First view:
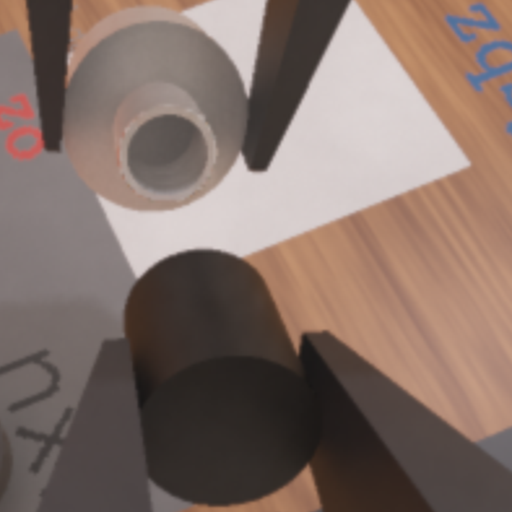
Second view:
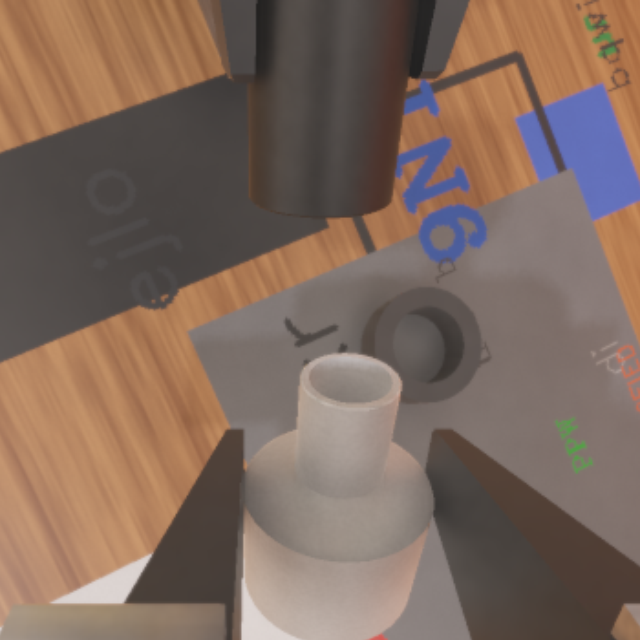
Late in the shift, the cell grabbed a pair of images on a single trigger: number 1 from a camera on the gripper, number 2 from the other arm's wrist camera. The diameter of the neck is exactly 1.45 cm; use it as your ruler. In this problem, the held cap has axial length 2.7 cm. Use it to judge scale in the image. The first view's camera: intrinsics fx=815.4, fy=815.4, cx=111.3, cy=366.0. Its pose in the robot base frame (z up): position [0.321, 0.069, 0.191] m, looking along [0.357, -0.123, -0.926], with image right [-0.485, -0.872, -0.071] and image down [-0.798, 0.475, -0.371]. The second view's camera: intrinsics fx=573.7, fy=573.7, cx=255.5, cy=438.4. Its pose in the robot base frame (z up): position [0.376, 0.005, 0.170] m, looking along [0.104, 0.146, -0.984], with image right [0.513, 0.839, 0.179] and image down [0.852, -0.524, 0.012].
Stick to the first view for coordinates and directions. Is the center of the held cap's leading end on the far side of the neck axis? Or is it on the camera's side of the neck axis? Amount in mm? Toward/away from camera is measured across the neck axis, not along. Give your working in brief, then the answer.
The first view: leading end at (197, 316), neck at (167, 155)
The second view: leading end at (319, 198), neck at (350, 378)
Let g be the gap along the axis, d the offset away from the first view's camera, and s the offset to the right in the first view
s ≈ -2.8 mm
In the first view it looks 21.1 mm out along the axis: 0.28 g + 0.96 d + 0.04 s = 21.1
In the second view it looks 24.8 mm out along the axis: 0.83 g + 0.44 d - 0.33 s = 24.8
Solving: g = 20.2 mm, d = 16.2 mm
Answer: far side, 16.2 mm

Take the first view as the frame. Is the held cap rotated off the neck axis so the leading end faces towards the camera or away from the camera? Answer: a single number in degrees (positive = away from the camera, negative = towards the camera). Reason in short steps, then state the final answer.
Leading end at (197, 316)
20 mm back along its center line: (219, 400)
If it were straight, that would be at (220, 393)
The difference has a component of 6.6 px away from the camera
At about 7.43 px/mm, that's 6.6 / 7.43 = 0.9 mm
Its back end leans asin(0.9 / 20) = 3° that way, so its leading end points towards the camera
Answer: -3

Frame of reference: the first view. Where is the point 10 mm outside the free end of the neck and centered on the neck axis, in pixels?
(174, 175)

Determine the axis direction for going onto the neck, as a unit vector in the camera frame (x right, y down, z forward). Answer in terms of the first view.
[-0.04, -0.49, 0.87]

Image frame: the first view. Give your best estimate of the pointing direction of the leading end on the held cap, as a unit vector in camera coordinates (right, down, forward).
[-0.03, -0.53, 0.85]

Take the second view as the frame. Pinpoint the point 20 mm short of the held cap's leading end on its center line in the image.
(330, 23)

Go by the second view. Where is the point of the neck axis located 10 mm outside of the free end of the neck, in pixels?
(358, 315)

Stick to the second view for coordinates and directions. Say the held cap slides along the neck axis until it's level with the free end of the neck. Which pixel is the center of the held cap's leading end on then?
(311, 324)

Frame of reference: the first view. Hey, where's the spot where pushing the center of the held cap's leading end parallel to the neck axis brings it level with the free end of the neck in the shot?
(181, 260)
